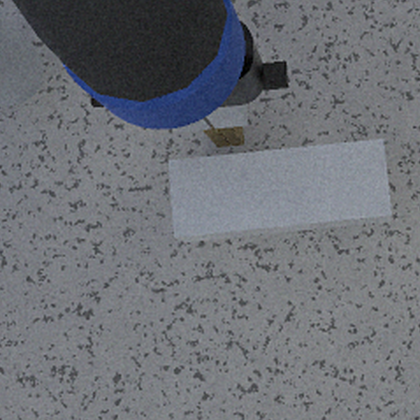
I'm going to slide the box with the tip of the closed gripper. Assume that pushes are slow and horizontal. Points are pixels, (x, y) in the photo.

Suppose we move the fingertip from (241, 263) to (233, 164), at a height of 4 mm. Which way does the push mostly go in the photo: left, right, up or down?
up

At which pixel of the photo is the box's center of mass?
(282, 191)

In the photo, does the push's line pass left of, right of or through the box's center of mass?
Left of it

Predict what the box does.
It slides, and turns clockwise by about 40° (seen from above).
